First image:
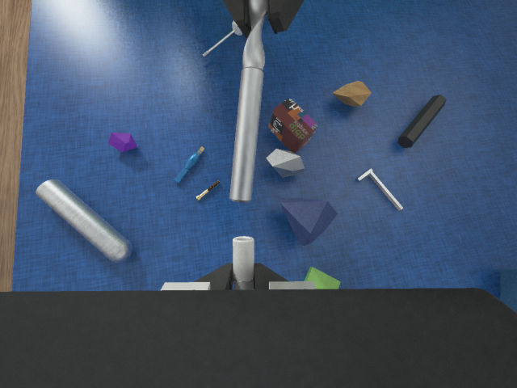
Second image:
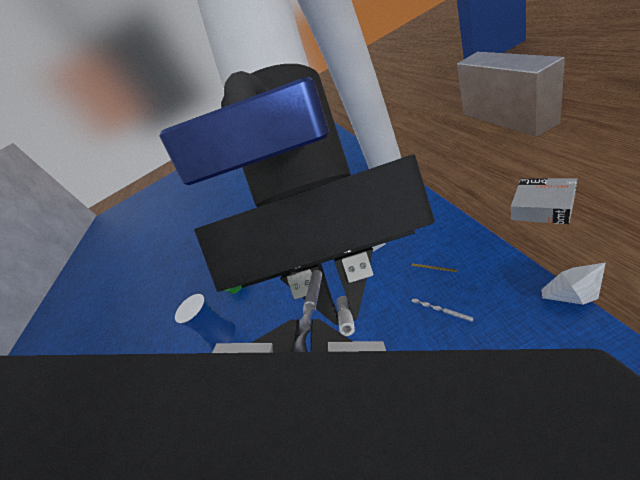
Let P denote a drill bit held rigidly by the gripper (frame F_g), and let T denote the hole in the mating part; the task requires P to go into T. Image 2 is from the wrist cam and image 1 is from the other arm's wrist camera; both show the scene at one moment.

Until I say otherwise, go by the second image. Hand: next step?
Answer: Swing the drill bit's rear end 6° right and 2° towards the camera, pivoting on its leading end. Shift the drill bit 15 mm right and 54 mm away from the camera. Then push it straight in.
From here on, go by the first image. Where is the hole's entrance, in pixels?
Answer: (243, 238)
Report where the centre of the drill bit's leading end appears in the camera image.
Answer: (240, 201)
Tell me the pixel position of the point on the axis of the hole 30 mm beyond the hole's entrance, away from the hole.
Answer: (242, 177)
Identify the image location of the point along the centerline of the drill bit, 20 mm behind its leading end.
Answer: (247, 123)
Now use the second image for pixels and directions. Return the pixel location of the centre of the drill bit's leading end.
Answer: (317, 274)
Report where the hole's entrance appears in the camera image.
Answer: (347, 329)
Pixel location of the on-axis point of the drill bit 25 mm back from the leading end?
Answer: (311, 298)
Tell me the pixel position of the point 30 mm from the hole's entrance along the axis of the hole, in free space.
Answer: (351, 359)
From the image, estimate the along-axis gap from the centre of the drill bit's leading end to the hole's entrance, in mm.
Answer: 24
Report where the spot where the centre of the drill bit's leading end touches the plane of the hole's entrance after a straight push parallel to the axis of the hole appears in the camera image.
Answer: (317, 258)
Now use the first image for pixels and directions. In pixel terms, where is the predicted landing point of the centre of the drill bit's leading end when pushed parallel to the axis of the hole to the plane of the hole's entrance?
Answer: (241, 292)
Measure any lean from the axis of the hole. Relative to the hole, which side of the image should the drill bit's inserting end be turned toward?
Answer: Right
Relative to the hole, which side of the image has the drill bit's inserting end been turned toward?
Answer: Left
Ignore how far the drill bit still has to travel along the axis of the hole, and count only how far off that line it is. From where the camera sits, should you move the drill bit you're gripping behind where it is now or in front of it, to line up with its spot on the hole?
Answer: Behind
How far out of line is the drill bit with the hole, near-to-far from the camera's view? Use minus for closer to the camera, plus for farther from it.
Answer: -56 mm
